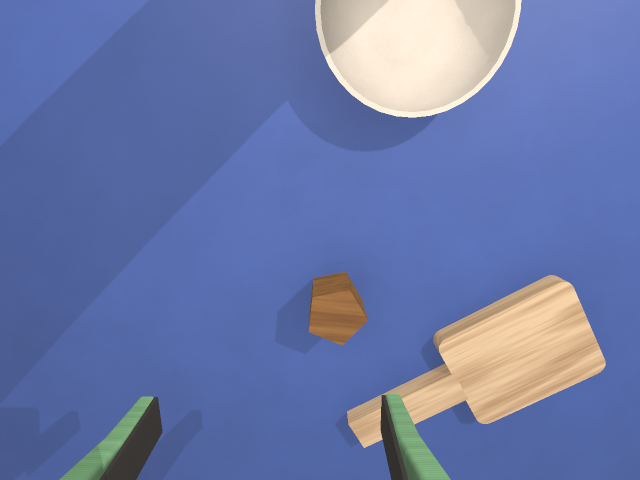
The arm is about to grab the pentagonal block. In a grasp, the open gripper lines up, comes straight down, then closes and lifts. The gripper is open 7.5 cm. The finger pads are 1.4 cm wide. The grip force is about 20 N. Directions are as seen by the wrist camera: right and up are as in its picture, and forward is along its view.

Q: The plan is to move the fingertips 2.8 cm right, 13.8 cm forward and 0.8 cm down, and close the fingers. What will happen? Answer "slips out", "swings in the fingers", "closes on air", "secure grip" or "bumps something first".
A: slips out

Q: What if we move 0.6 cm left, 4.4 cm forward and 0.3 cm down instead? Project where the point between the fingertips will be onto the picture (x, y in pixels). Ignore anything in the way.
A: (271, 373)

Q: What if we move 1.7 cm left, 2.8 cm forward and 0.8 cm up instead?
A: (238, 363)

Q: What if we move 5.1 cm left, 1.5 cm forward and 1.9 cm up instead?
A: (143, 345)

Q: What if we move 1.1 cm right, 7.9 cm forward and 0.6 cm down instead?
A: (310, 355)

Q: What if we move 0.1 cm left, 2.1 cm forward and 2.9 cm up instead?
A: (274, 316)

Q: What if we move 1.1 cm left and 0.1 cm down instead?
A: (239, 414)

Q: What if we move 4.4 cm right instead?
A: (398, 413)
